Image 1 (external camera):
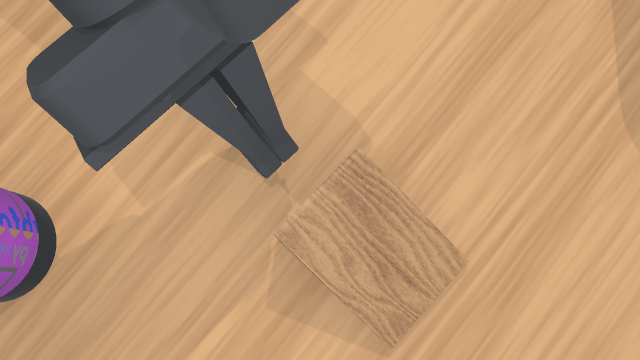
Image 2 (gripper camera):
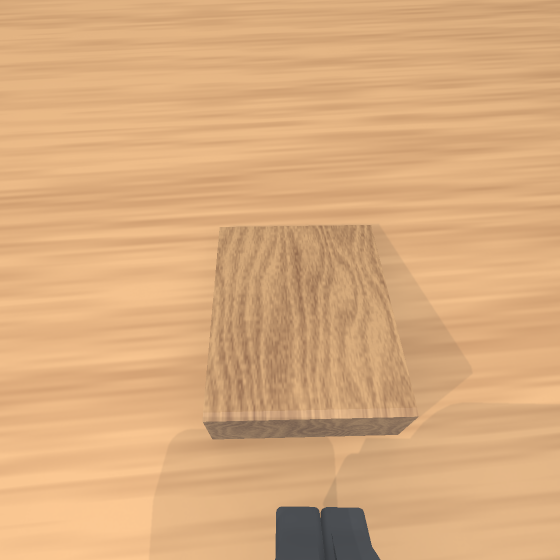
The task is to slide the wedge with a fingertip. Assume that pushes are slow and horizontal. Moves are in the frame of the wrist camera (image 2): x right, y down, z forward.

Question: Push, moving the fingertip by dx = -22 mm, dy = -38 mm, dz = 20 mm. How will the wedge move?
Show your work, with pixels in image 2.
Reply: The push goes from [319, 524] to [227, 335].
In image 2, it goes mostly up.
The center of mass is at [302, 339]. Projected to the push's height, it's at [303, 330].
The push's line passes left of the center of mass.
Pushing up, left of the center of mass, turns it clockwise.
Answer: It slides, and turns clockwise by about 25° (seen from above).
